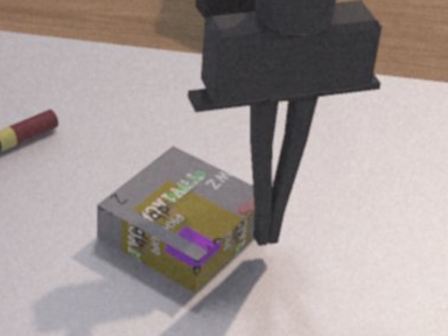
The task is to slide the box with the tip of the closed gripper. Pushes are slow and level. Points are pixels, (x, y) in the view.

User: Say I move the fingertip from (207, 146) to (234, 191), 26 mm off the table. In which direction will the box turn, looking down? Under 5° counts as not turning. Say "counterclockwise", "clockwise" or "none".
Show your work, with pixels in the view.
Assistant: In the view, it goes mostly down.
The center of mass is at (183, 215). Projected to the push's height, it's at (184, 204).
The push's line passes right of the center of mass.
Pushing down, right of the center of mass, turns it clockwise.
Answer: clockwise
